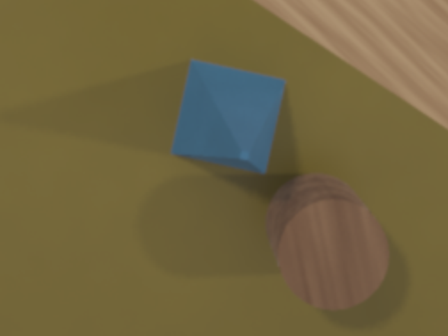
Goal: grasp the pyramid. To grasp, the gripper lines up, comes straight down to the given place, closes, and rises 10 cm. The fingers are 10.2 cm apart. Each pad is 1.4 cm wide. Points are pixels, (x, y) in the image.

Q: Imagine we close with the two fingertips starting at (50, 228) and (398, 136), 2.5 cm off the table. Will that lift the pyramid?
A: No
